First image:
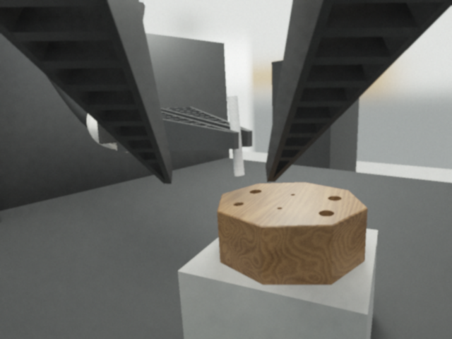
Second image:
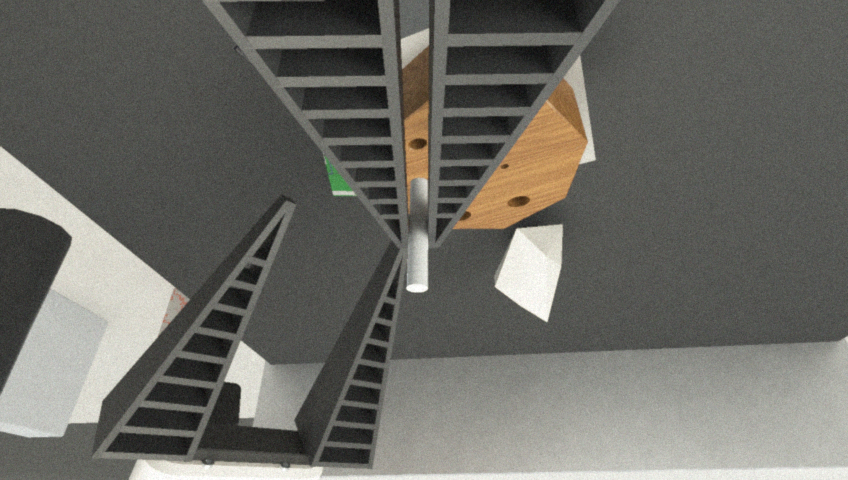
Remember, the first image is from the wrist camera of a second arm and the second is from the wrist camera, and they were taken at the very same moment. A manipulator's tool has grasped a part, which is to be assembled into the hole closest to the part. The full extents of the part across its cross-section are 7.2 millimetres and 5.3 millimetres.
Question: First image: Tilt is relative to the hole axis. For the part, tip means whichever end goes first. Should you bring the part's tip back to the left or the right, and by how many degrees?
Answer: The left, 3°

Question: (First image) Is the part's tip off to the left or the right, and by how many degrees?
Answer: The right, 3°

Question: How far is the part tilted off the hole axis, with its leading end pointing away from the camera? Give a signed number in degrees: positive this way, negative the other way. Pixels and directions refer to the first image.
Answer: -2

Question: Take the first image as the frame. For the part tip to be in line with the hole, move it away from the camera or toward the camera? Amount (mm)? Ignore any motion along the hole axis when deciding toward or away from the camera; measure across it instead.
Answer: 0.7 mm away

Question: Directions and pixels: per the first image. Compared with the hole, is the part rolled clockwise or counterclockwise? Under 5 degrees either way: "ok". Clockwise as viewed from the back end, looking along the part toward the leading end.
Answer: clockwise

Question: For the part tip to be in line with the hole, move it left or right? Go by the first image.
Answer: left

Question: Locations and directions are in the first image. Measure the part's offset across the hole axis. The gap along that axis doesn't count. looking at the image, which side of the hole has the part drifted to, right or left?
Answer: right
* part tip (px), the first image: [239, 175]
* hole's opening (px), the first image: [238, 203]
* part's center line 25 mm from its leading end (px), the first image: [236, 136]
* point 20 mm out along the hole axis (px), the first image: [237, 174]
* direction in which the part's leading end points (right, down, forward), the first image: [0.10, 0.98, 0.20]
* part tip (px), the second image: [419, 182]
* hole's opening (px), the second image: [417, 144]
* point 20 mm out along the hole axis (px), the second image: [417, 179]
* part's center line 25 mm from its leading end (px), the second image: [418, 230]
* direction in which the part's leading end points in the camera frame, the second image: [0.01, -0.81, 0.59]
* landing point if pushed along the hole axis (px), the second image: [419, 147]
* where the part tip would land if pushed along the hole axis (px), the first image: [240, 204]

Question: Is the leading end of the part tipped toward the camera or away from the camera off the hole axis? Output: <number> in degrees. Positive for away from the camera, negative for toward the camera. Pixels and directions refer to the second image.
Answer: 3

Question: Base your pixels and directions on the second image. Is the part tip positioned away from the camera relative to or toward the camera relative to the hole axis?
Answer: away

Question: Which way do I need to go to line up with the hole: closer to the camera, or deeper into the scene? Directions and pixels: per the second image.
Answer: Closer to the camera.
